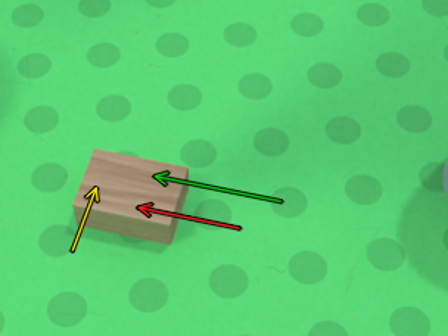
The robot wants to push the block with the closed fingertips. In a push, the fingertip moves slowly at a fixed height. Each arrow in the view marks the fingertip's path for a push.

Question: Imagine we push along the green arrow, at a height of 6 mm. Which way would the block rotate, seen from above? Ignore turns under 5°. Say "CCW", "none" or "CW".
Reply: CCW
